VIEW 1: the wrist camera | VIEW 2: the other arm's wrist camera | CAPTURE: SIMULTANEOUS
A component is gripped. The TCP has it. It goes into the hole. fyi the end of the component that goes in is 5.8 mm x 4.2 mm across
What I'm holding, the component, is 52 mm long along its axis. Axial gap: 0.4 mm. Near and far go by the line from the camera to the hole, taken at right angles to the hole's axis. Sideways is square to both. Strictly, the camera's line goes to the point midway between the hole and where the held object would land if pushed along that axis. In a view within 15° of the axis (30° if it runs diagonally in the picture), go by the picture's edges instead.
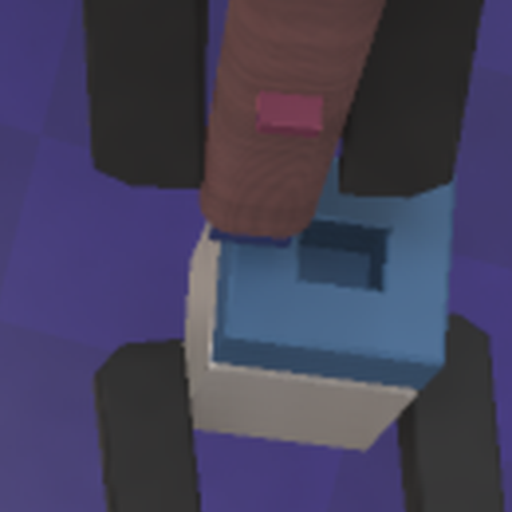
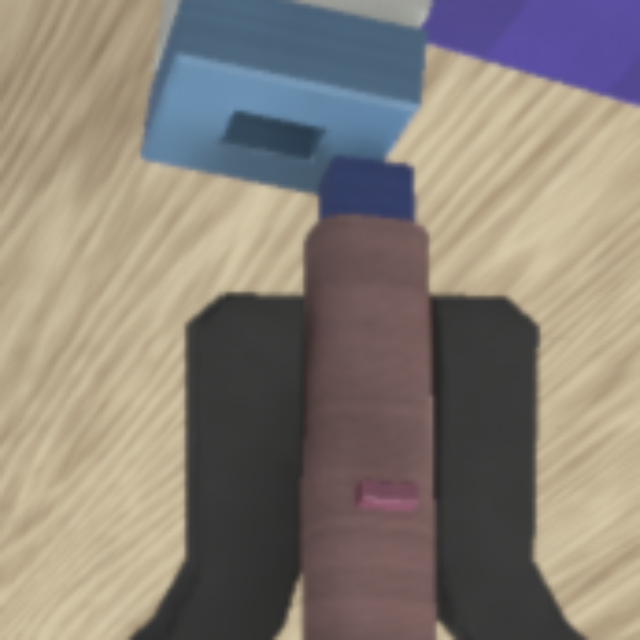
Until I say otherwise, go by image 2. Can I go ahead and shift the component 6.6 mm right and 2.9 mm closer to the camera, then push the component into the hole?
Not yet. That move goes the wrong way. Swing the component's rear end 5° left, pivoting on its tip. Move the component 6.6 mm left and 2.9 mm closer to the camera. Then push it straight in.
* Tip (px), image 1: (250, 218)
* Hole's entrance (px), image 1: (343, 252)
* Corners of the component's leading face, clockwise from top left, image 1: (212, 187), (292, 194), (288, 249), (208, 242)
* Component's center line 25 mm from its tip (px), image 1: (294, 41)
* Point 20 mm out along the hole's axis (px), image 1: (423, 126)
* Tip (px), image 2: (365, 172)
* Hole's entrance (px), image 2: (272, 137)
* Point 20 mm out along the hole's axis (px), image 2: (240, 410)
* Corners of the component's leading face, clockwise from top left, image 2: (332, 154), (414, 163), (396, 190), (317, 181)
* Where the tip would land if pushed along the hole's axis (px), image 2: (366, 167)
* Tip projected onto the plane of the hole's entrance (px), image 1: (249, 220)
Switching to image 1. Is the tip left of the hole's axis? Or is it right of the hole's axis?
Left
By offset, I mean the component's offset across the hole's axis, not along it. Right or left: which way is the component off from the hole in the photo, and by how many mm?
Left, 7.1 mm
